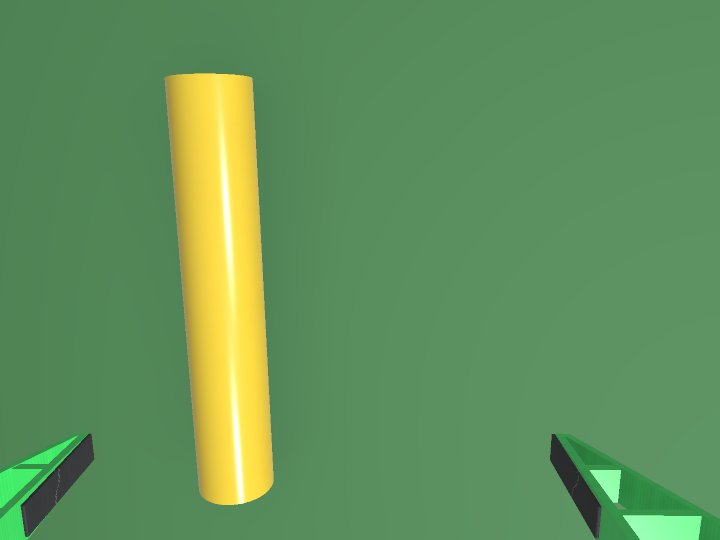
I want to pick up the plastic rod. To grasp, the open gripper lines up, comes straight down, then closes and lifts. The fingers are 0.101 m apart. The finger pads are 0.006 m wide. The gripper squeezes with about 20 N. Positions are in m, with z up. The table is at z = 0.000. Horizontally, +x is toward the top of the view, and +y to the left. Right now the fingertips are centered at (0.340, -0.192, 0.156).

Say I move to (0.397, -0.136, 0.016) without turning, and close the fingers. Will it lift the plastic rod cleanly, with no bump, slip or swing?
Yes.

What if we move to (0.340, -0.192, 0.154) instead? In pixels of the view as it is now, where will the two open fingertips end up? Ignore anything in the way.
(95, 442) and (547, 443)

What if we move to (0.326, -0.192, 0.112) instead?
(162, 412) and (501, 412)

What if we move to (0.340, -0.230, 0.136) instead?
(278, 407) and (678, 407)
